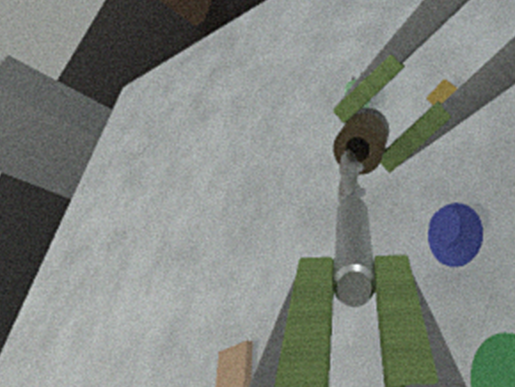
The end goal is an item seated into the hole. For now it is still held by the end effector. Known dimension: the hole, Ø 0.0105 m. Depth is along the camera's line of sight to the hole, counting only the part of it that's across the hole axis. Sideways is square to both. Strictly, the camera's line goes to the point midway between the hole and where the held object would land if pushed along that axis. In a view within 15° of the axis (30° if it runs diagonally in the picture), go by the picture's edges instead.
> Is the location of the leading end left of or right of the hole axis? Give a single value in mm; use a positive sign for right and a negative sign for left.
-0.6

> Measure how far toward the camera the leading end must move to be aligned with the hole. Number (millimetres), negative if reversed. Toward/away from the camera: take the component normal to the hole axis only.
4.0

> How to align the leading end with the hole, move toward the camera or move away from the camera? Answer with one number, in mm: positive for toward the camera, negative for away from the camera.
4.0

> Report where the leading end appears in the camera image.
(351, 160)

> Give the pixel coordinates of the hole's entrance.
(357, 149)

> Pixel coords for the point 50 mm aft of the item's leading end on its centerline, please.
(352, 212)

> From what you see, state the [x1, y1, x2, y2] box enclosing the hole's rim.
[345, 137, 369, 162]

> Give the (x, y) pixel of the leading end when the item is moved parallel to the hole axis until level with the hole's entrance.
(352, 157)

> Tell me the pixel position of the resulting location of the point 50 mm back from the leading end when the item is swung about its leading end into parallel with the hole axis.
(326, 211)
